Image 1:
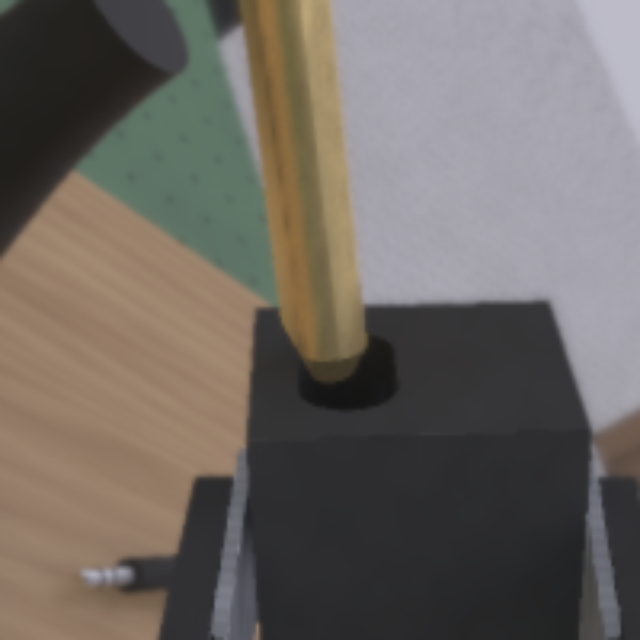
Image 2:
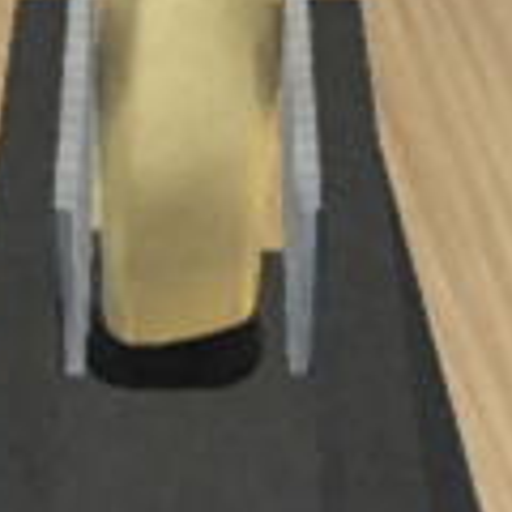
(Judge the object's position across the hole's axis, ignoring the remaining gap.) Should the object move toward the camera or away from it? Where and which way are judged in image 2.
toward

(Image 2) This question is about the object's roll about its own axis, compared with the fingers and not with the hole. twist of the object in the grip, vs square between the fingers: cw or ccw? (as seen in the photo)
ccw

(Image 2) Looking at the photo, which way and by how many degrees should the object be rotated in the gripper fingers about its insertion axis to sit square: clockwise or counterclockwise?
clockwise, 13°

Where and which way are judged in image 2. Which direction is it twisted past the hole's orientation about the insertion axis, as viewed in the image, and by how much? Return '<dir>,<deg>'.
counterclockwise,13

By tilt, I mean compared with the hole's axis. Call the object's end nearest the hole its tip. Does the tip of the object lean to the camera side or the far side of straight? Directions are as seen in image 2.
It leans to the camera side, by 4°.

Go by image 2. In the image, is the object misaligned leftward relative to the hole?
No
